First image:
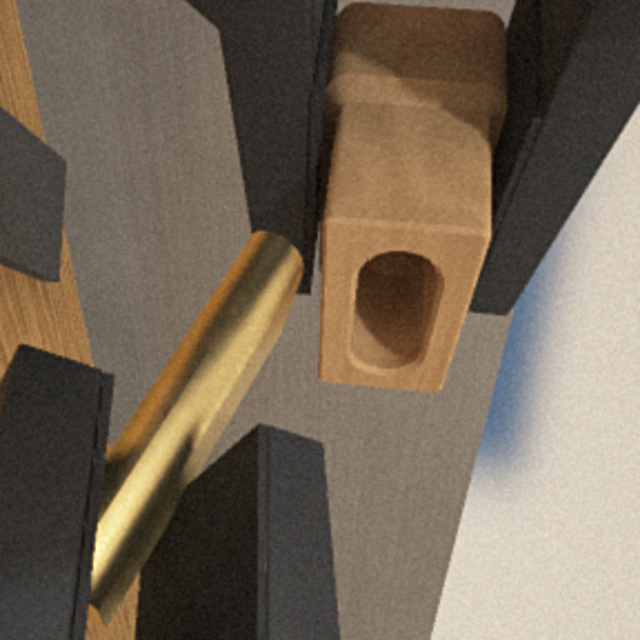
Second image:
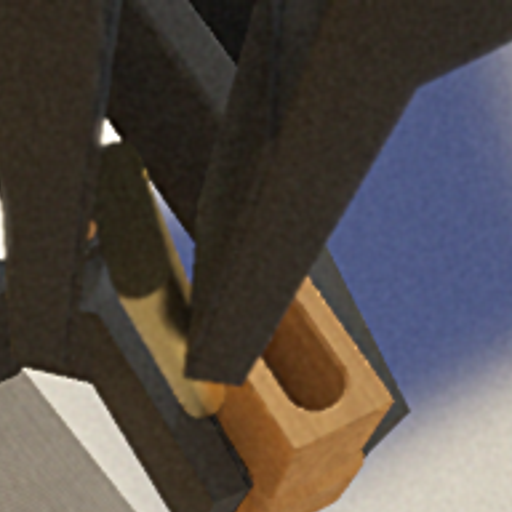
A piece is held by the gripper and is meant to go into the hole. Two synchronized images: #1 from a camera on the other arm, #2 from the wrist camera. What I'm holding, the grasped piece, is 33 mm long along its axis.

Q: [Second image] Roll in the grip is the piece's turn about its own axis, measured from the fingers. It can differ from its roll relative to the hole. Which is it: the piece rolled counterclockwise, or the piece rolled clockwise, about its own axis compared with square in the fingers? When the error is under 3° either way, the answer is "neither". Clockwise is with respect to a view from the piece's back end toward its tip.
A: counterclockwise

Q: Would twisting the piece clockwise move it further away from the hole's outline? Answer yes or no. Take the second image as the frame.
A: Yes

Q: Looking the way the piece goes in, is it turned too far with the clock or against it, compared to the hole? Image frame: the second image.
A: With it

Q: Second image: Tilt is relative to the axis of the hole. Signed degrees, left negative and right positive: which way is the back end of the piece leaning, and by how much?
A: -13°

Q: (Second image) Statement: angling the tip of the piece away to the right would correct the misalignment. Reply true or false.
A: false

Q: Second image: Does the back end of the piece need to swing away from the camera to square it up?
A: Yes

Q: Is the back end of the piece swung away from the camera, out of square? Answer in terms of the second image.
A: No

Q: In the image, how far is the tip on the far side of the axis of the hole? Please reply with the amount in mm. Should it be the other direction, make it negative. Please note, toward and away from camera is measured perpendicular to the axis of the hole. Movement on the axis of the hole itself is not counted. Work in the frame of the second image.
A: -5

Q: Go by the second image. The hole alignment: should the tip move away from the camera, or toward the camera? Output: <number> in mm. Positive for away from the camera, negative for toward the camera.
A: +5
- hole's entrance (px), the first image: [391, 320]
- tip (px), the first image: [266, 290]
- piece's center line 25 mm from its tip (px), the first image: [127, 513]
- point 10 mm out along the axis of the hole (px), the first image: [384, 406]
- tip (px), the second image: [191, 359]
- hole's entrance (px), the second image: [293, 351]
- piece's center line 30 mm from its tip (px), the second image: [134, 238]
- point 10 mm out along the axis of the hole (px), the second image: [314, 301]
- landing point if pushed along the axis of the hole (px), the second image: [190, 366]
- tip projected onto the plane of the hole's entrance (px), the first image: [268, 277]
